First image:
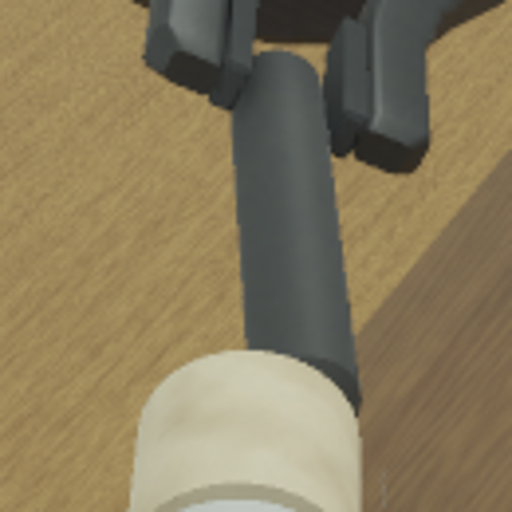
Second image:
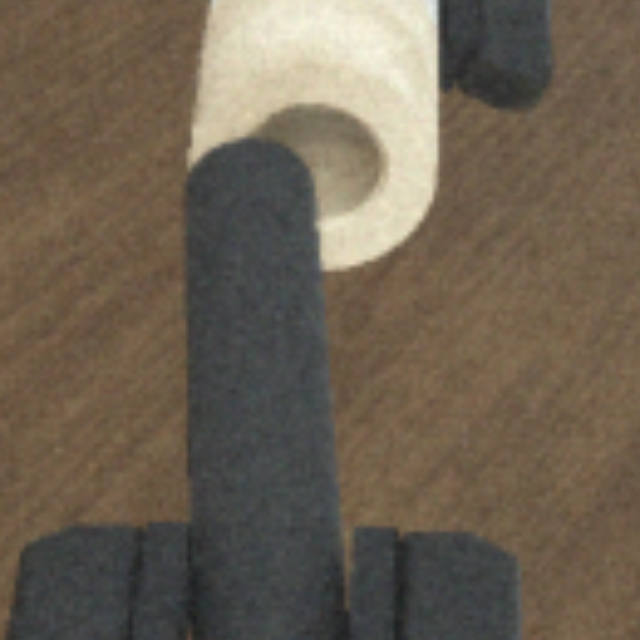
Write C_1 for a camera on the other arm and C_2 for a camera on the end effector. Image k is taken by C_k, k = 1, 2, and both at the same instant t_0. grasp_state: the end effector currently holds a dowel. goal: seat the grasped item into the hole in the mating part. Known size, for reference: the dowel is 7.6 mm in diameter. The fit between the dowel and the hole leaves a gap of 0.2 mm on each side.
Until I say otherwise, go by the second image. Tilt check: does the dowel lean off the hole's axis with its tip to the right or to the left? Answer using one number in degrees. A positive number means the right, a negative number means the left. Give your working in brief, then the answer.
Tip at [249, 185]
30 mm back along its center line: [264, 511]
If it were straight, that would be at [218, 507]
The difference has a component of 46.7 px to the right
At about 19.88 px/mm, that's 46.7 / 19.88 = 2.3 mm
Its tail end leans asin(2.3 / 30) = 4° that way, so its tip points to the left
Final answer: -4
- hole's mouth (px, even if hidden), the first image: [248, 441]
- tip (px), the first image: [306, 410]
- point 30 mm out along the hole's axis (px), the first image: [262, 205]
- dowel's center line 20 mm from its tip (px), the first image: [290, 246]
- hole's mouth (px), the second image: [313, 168]
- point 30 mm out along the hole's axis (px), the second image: [292, 479]
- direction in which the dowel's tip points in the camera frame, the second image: [-0.08, -0.59, 0.80]
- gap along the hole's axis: 4.0 mm
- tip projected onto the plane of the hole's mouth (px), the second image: [253, 148]
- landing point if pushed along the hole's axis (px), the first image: [305, 445]
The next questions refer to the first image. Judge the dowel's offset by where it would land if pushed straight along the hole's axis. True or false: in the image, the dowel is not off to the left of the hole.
True
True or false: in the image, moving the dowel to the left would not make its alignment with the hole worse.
True
